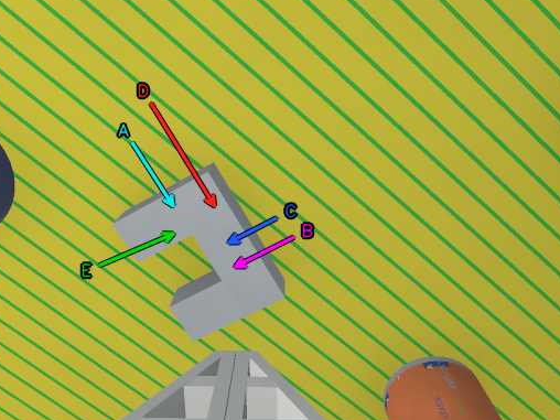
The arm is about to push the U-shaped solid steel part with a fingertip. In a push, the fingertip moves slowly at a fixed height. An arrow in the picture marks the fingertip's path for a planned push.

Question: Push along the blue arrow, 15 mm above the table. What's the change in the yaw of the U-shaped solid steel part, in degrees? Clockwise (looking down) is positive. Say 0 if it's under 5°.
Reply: 0
